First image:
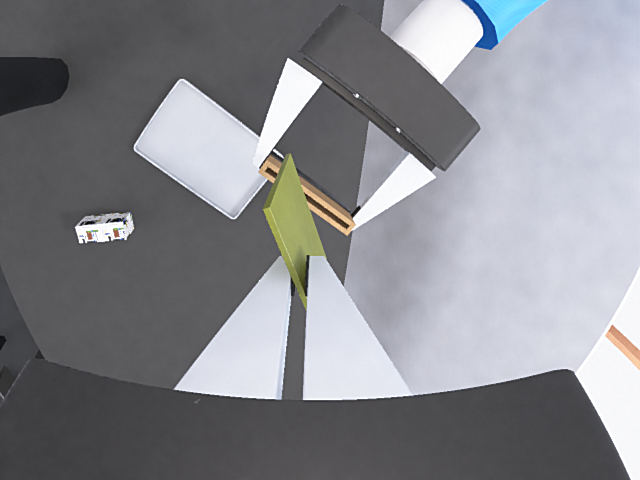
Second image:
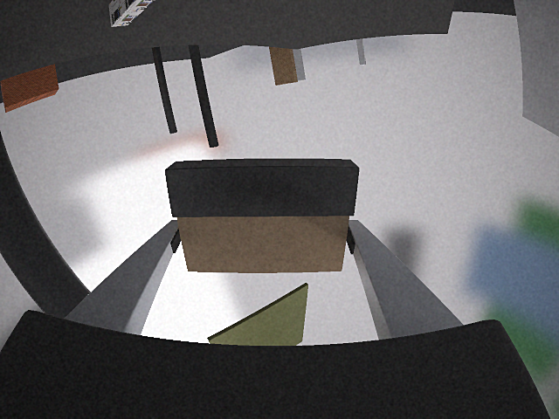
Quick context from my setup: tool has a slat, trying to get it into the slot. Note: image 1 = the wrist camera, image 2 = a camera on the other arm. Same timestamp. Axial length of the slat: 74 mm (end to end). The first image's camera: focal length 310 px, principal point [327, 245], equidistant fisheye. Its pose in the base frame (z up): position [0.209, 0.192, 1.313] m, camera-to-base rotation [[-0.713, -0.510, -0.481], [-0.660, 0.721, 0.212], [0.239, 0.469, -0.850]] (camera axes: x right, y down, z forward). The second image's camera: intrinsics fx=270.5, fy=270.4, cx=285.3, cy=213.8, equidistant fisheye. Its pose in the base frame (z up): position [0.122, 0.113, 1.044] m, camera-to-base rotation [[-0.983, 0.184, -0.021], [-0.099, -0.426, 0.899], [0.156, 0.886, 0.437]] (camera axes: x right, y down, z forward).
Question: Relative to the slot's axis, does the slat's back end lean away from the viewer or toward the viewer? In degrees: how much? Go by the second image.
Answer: Away, 9°

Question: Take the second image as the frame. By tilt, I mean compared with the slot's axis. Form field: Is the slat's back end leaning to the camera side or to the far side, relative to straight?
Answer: The back end leans 9° to the far side.

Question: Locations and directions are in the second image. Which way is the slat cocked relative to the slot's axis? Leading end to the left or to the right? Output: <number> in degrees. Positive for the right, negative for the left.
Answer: -1

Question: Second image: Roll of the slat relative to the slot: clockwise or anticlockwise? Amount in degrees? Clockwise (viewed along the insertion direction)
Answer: Clockwise, 35°

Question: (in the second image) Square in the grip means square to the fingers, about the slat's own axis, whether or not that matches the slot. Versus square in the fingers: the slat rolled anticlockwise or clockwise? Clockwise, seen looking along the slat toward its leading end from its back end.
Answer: Anticlockwise

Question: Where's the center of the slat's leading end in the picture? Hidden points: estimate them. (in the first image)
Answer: [307, 209]

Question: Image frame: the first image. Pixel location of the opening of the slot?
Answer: [308, 199]

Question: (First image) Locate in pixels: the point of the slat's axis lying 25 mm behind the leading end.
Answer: [305, 229]

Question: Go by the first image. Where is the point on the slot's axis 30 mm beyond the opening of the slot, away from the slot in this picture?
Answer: [311, 211]

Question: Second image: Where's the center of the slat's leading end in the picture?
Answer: [261, 310]

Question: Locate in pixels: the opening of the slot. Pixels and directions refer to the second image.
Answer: [264, 266]

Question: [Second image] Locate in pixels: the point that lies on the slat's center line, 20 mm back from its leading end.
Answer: [263, 328]

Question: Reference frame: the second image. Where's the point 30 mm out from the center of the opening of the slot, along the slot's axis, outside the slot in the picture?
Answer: [266, 309]

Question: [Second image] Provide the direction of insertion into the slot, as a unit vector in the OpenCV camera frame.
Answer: [0.01, -0.90, -0.43]

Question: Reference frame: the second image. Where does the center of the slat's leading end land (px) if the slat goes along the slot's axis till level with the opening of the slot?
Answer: [258, 266]

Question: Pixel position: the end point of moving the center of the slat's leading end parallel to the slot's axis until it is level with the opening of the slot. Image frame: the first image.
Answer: [305, 196]

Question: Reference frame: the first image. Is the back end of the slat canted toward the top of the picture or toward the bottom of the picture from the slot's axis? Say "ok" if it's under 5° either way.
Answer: Down
